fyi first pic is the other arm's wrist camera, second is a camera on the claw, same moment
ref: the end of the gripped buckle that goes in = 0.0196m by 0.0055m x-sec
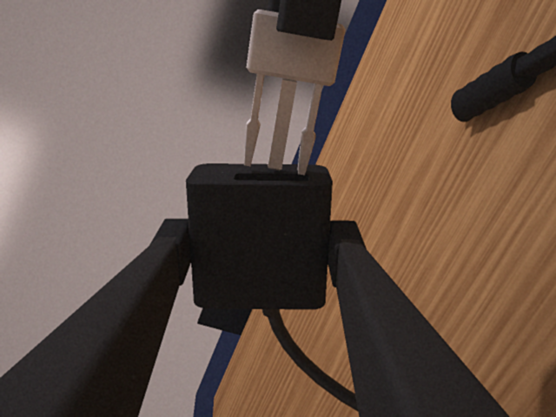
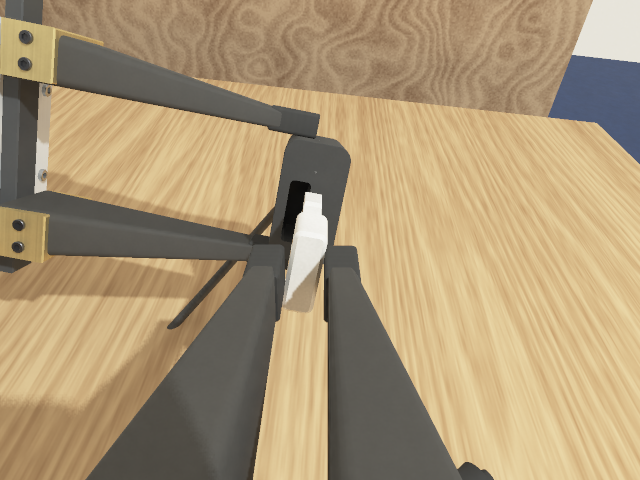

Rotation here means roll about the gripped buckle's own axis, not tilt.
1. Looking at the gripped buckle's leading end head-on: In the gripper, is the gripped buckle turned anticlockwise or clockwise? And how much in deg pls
10° anticlockwise
